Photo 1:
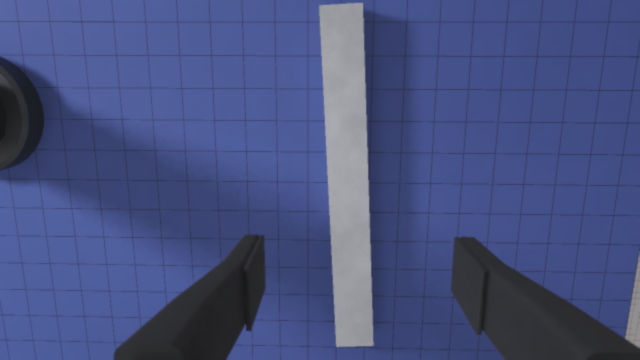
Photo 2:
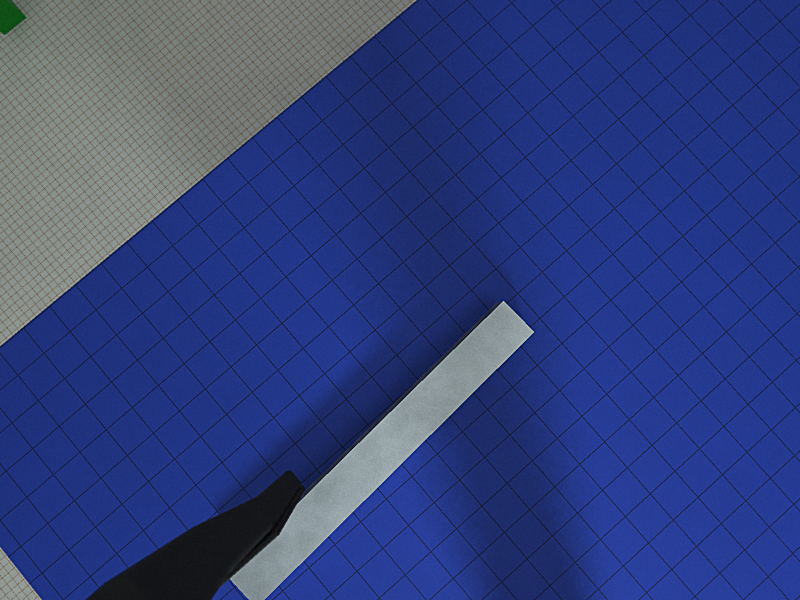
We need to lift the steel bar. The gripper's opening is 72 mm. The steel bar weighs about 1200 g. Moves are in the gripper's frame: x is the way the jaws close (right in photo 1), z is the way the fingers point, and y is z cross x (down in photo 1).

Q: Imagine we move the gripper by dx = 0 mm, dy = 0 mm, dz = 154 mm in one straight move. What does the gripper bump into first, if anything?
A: Nothing

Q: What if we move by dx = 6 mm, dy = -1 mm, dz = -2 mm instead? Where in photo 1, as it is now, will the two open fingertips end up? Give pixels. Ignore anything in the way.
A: (280, 261) and (470, 263)

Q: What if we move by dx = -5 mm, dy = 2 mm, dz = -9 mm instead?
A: (248, 275) and (445, 278)

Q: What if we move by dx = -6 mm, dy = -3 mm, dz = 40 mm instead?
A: (265, 222) and (417, 224)

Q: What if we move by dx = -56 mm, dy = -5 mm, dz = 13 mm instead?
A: (135, 236) and (307, 238)
